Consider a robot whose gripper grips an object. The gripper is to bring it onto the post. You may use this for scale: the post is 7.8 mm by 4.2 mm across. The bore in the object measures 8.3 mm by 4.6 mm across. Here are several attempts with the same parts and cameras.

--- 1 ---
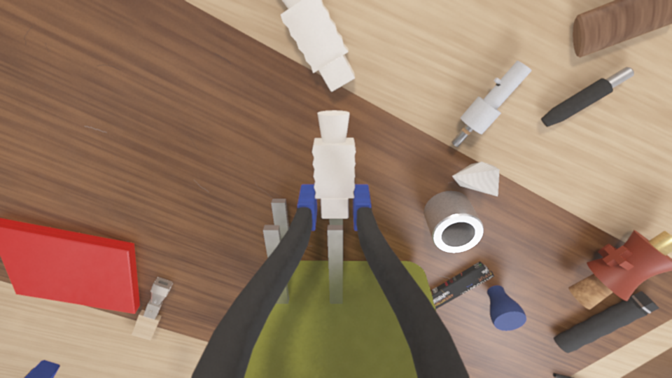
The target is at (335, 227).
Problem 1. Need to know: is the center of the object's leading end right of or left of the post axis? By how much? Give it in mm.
0.0 mm

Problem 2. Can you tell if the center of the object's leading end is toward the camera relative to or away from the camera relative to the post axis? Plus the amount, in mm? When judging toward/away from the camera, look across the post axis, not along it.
0.0 mm

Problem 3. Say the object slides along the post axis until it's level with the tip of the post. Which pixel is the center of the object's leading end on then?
(335, 227)

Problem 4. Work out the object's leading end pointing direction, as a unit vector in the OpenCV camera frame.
[0.01, 0.84, 0.54]

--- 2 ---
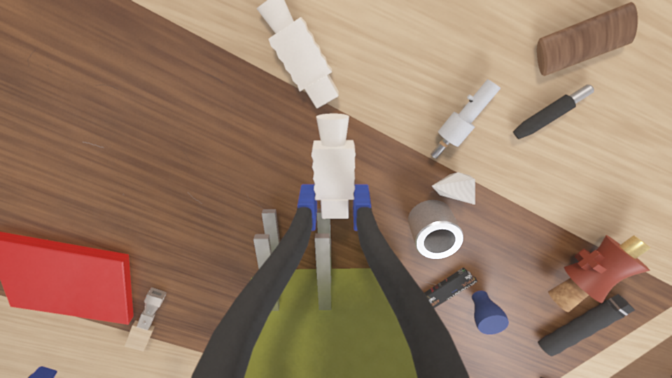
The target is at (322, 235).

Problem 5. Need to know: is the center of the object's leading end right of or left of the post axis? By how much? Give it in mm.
7.1 mm right

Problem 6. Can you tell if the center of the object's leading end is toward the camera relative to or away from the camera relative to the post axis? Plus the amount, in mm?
5.1 mm toward

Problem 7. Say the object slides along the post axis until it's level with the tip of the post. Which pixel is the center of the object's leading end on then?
(335, 241)

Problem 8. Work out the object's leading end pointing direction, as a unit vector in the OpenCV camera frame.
[0.02, 0.80, 0.60]

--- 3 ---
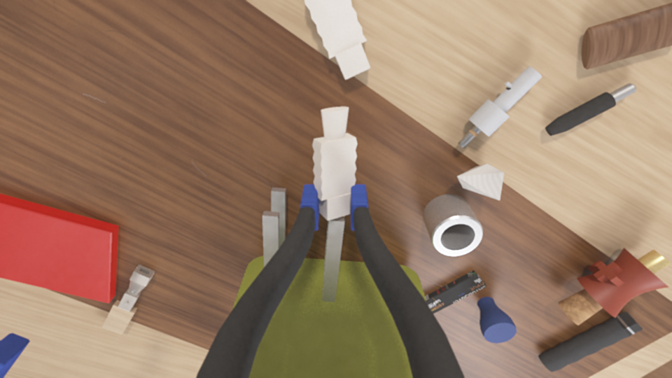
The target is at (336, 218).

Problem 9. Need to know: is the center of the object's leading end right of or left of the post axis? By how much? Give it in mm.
1.4 mm left

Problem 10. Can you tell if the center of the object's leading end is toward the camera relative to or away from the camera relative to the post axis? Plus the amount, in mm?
0.1 mm toward

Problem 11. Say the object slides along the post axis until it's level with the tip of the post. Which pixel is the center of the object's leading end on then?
(334, 218)

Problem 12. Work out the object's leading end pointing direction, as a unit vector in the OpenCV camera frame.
[-0.01, 0.89, 0.45]

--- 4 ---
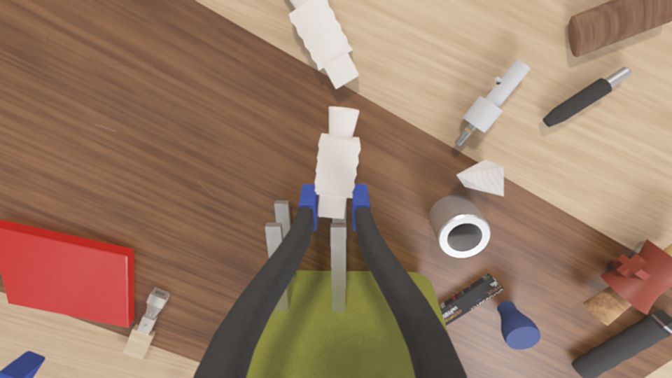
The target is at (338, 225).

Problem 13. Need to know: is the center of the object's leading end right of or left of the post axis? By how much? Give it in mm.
3.8 mm left

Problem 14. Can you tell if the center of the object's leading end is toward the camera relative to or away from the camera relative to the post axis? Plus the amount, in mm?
0.1 mm away

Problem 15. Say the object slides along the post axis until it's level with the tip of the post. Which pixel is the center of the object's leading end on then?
(331, 225)

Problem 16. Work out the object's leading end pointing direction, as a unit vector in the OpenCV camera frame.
[-0.12, 0.90, 0.43]

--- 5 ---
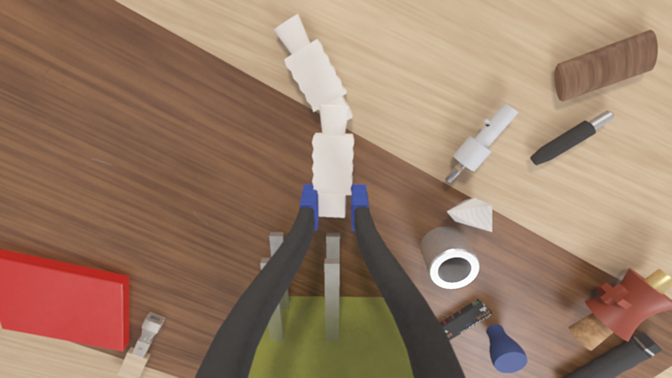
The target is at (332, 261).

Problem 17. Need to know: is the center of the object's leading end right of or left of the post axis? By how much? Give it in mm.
0.1 mm right

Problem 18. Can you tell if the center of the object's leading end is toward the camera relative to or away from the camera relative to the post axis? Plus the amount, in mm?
4.1 mm away

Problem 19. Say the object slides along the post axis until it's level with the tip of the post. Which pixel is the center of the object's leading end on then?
(332, 256)

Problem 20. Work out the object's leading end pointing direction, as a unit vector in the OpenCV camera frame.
[-0.02, 0.94, 0.33]

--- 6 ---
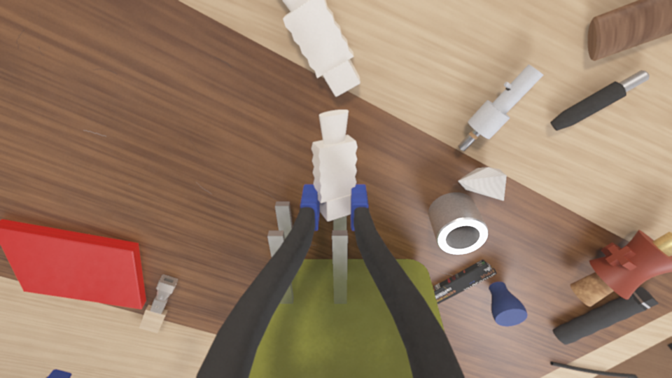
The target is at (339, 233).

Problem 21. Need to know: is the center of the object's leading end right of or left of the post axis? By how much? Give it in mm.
2.1 mm left

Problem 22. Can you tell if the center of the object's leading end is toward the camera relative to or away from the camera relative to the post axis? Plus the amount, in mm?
2.7 mm away

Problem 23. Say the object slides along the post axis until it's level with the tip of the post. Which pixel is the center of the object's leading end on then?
(335, 229)

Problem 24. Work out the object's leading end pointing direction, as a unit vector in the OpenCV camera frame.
[0.01, 0.84, 0.54]

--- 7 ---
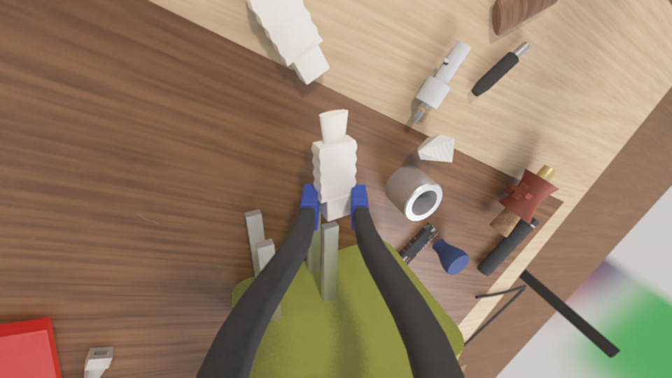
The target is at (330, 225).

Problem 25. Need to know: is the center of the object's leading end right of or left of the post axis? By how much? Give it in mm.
2.5 mm right

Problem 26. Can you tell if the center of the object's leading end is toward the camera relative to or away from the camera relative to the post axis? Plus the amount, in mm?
4.0 mm away

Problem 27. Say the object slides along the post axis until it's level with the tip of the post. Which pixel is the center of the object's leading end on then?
(335, 220)

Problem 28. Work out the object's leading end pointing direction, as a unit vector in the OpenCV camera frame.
[0.01, 0.84, 0.54]
